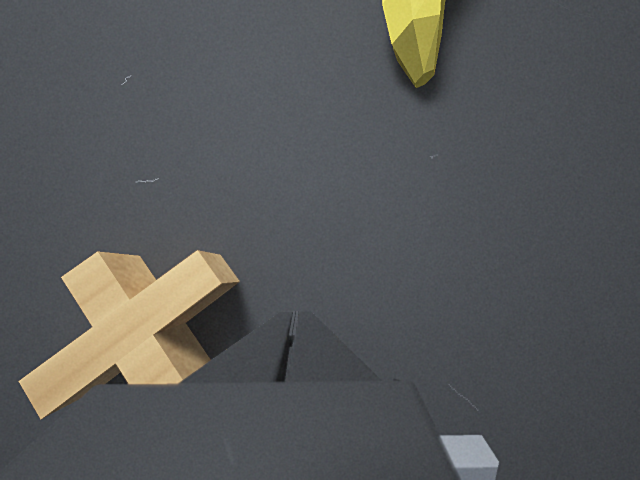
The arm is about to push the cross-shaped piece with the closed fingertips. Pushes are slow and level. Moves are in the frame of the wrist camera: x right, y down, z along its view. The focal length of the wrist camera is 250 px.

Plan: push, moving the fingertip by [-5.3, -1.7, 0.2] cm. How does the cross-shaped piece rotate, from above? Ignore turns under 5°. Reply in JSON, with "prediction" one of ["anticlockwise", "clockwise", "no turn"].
{"prediction": "anticlockwise"}

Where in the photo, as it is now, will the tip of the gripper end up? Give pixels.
[180, 278]

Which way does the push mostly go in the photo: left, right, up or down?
left

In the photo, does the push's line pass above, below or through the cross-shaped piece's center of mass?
Above it

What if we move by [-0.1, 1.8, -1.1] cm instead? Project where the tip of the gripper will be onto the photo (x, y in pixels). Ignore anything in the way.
[289, 368]
